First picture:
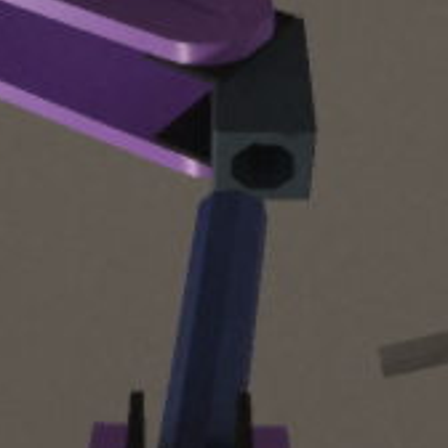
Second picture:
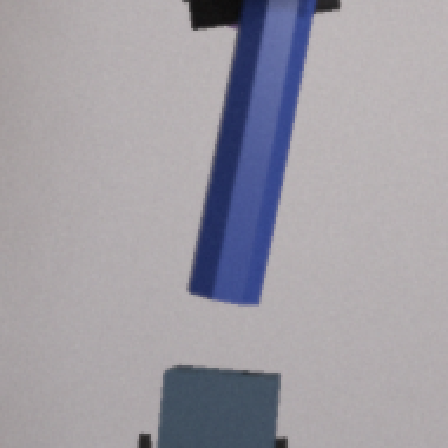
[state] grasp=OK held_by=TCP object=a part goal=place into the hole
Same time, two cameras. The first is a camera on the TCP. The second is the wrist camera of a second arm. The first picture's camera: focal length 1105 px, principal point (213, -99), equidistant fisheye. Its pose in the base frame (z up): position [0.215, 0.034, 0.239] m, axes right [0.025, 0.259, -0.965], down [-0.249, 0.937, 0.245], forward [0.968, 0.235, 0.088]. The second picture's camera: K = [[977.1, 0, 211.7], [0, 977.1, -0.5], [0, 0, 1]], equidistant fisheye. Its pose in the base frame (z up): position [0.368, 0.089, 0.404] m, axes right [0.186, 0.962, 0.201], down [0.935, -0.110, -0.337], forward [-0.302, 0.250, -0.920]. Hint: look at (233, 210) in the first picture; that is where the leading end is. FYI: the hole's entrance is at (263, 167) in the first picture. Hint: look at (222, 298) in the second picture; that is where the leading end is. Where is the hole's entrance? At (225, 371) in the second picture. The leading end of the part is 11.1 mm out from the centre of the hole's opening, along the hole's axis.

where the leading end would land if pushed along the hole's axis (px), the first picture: (232, 162)

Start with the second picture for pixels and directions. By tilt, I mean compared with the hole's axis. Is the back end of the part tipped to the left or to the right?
right

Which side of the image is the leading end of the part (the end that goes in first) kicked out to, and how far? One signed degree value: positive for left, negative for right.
6°

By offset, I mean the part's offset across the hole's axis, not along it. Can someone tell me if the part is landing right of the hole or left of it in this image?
It's landing left of it.

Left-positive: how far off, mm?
1.4 mm

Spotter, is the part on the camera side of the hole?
Yes

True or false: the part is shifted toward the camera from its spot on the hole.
True
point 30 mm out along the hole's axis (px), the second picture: (241, 177)
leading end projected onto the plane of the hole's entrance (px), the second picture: (216, 372)
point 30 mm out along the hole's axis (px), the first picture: (270, 306)
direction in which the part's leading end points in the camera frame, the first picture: [0.12, -0.59, 0.80]

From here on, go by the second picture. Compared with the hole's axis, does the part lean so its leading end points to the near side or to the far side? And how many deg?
far side, 7°

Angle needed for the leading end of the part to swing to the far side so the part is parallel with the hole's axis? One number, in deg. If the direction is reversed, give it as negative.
-7
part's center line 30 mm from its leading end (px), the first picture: (210, 373)
